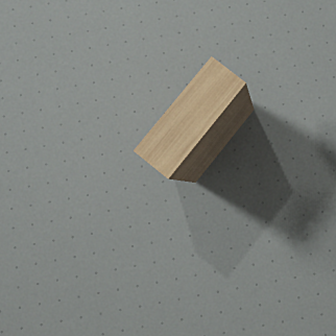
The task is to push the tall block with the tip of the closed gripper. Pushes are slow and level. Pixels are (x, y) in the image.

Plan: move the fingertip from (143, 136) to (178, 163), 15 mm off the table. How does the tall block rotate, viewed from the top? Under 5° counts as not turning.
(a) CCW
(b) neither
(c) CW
a
